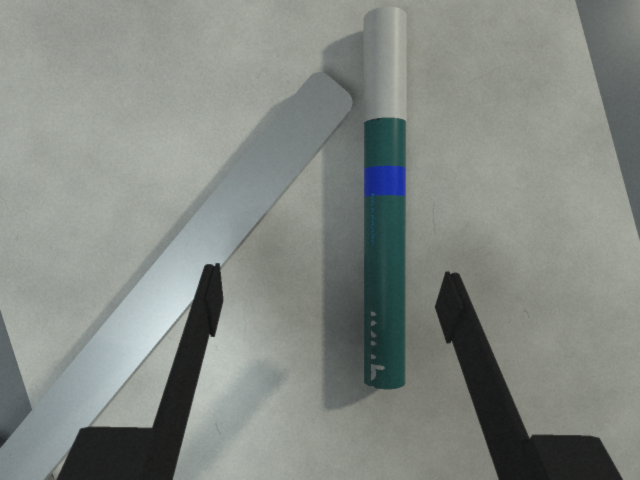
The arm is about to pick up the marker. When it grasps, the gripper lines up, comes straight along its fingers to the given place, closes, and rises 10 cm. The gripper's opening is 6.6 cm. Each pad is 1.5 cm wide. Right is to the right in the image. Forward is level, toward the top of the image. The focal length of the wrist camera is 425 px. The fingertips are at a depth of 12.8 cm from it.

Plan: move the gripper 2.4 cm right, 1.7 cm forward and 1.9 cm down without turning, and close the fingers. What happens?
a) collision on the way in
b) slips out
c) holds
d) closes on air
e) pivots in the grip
d

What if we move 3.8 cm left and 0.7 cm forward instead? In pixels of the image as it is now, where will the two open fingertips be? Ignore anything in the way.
[92, 259] and [316, 267]

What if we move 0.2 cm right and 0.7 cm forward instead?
[228, 257] and [445, 264]

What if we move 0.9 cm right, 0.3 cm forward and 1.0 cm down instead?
[256, 269] and [456, 276]

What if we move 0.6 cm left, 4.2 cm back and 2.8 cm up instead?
[176, 474] and [452, 478]

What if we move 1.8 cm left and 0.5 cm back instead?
[162, 300] and [382, 307]
